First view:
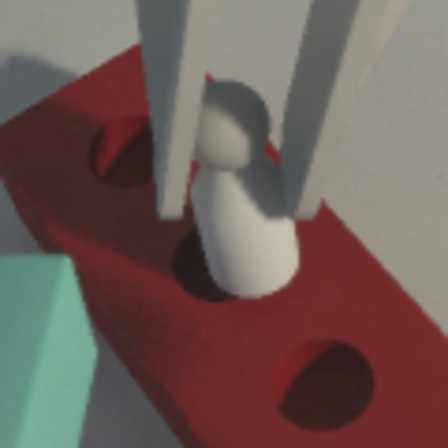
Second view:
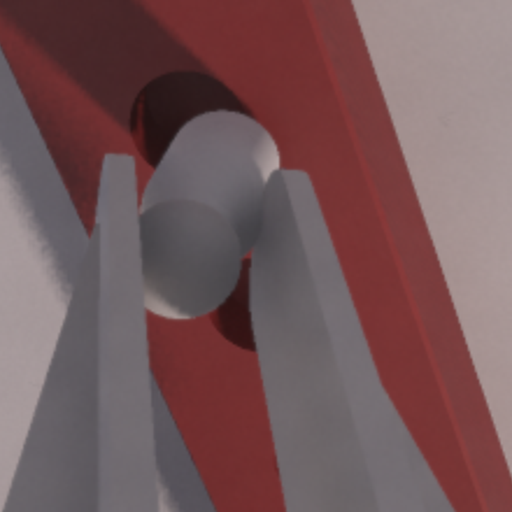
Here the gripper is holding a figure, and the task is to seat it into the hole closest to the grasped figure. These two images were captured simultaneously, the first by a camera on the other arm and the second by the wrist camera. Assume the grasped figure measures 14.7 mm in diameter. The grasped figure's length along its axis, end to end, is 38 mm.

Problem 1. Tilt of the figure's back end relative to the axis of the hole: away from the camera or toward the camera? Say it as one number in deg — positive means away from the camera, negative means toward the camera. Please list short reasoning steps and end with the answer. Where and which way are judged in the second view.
Leading end at (224, 163)
30 mm back along its center line: (184, 251)
If it were straight, that would be at (179, 278)
The difference has a component of 25.2 px toward the camera
At about 7.57 px/mm, that's 25.2 / 7.57 = 3.3 mm
Its back end leans asin(3.3 / 30) = 6° that way, so its leading end points away from the camera
Final answer: -6
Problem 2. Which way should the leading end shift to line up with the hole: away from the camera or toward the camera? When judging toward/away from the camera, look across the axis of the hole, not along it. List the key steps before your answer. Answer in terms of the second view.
The second view: leading end at (224, 163), hole at (188, 127)
The first view: leading end at (254, 262), hole at (220, 259)
Let g be the gap along the axis, d the offset away from the second view's camera, and s the offset to the right in the second view
s ≈ 6.3 mm
In the second view it looks 2.2 mm out along the axis: 0.45 g + 0.89 d - 0.04 s = 2.2
In the first view it looks -1.9 mm out along the axis: 0.55 g - 0.77 d - 0.32 s = -1.9
Solving: g = 2.4 mm, d = 1.6 mm
Final answer: Toward
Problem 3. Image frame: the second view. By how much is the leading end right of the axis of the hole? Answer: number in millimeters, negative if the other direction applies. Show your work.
Leading end at (224, 163), hole at (188, 127)
Gap along the axis ≈ 2.4 mm
Pushed straight in, it lands at (227, 155)
Its miss has a component of 47.2 px right
Scale that way ≈ 7.48 px/mm
Offset = 47.2 / 7.48 = 6.3 mm
Final answer: 6.3
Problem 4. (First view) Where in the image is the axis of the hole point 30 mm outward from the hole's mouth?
(189, 151)
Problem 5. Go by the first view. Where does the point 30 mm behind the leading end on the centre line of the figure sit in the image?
(226, 134)
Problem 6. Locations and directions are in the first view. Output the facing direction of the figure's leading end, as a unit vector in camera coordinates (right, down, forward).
[0.03, 0.64, 0.77]
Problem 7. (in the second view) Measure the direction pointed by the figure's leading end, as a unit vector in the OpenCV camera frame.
[0.26, -0.41, 0.87]
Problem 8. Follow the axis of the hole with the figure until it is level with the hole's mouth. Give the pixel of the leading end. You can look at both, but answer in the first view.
(256, 270)
